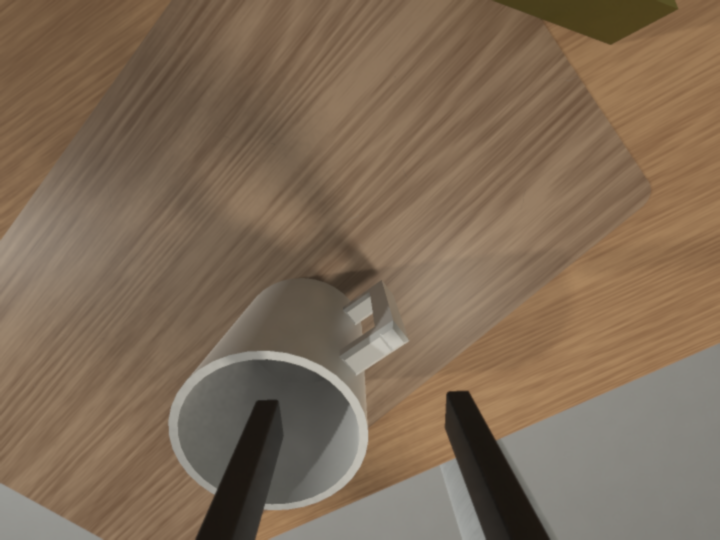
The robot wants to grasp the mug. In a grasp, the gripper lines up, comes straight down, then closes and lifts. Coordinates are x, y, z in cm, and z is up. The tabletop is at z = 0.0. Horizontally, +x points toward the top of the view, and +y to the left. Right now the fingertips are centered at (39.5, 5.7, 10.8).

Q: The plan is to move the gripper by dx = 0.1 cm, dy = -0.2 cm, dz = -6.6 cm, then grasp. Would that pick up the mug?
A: No.
